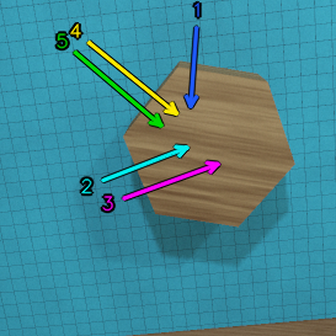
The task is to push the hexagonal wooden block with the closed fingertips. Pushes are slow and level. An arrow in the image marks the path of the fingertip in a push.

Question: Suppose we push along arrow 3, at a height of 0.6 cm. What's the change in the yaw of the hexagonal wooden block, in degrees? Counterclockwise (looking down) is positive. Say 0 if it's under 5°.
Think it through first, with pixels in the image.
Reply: The push goes from [124, 198] to [217, 164].
In the image, it goes mostly right.
The center of mass is at [208, 141]. Projected to the push's height, it's at [207, 136].
The push's line passes below the center of mass.
Pushing right, below the center of mass, turns it counterclockwise.
Answer: 30
